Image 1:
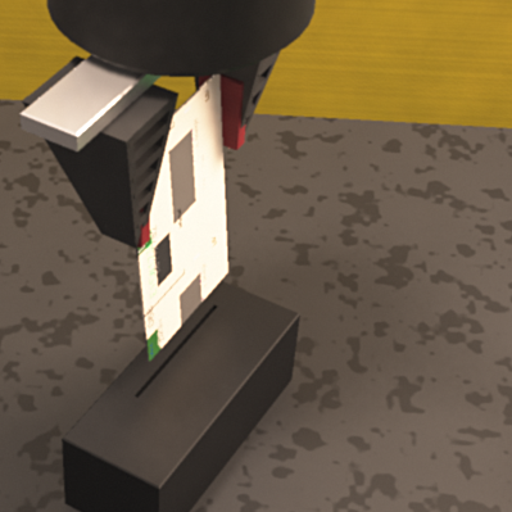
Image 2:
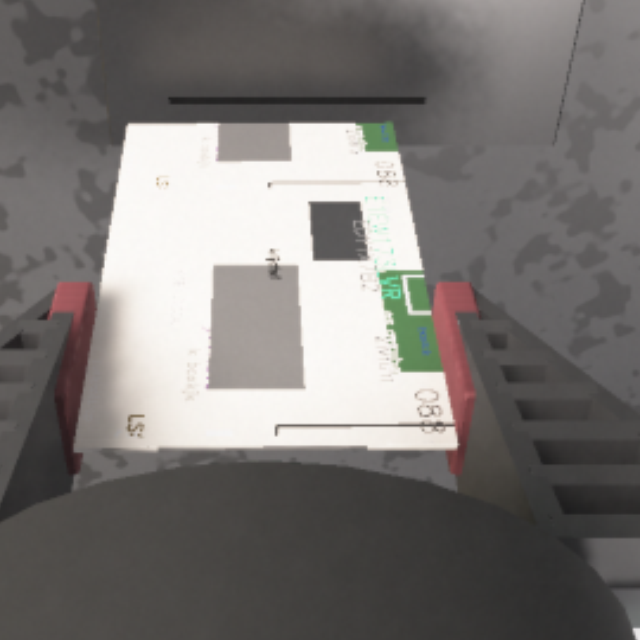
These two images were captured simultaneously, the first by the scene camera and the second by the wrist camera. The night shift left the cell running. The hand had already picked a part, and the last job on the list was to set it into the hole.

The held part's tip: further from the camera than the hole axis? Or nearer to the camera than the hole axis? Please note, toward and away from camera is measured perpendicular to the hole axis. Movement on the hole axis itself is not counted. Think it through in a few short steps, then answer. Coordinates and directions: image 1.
Image 1: leading end at [188, 315], hole at [177, 349]
Image 2: leading end at [260, 124], hole at [297, 101]
Let g be the gap along the axis, d the offset away from image 1's camera, and s the offset to the right in image 1
s ≈ 3.6 mm
In image 1 it looks 12.3 mm out along the axis: 0.7 g + 0.71 d = 12.3
In image 2 it looks -7.9 mm across the axis (right is positive): -0.91 d - 0.42 s = -7.9
Solving: g = 10.5 mm, d = 7.0 mm
=> further

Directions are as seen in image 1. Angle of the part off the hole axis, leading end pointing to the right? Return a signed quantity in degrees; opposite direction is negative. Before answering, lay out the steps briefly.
Leading end at [188, 315]
50 mm back along its center line: [181, 204]
If it were straight, that would be at [193, 207]
The difference has a component of 12.9 px to the left
At about 3.02 px/mm, that's 12.9 / 3.02 = 4.3 mm
Its back end leans asin(4.3 / 50) = 5° that way, so its leading end points to the right
=> 5

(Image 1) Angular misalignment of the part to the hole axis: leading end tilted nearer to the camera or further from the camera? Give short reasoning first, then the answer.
If it were straight, the part would be seen about 46° from end-on
It's seen about 48° from end-on
Its back end leans 48 - 46 = 2° further from the camera, so its leading end points nearer to the camera
=> nearer

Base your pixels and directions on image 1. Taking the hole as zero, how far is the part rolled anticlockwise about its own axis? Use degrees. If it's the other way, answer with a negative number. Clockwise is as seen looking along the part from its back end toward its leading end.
0

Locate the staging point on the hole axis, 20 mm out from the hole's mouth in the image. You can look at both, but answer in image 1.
[178, 309]

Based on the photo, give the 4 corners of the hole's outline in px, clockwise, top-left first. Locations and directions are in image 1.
[213, 306], [216, 307], [139, 396], [135, 394]

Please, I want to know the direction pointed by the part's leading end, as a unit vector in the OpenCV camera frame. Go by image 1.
[0.10, 0.74, 0.67]

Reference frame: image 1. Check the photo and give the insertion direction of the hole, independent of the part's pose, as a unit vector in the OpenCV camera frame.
[0.02, 0.72, 0.70]

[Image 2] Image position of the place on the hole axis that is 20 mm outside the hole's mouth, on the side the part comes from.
[300, 144]

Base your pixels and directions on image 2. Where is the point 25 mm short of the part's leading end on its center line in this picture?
[261, 196]

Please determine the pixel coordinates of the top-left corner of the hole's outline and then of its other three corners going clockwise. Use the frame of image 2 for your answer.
[172, 97], [422, 97], [421, 104], [172, 104]

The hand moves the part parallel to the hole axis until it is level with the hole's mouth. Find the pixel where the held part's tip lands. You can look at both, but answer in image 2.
[260, 102]

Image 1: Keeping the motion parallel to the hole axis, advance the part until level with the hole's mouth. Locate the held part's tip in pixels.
[187, 336]

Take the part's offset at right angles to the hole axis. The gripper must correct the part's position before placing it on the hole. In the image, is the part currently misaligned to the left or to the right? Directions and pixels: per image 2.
To the left

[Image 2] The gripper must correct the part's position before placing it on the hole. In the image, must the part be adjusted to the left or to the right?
To the right

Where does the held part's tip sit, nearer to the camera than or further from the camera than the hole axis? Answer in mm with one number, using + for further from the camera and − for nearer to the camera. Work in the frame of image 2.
0.1
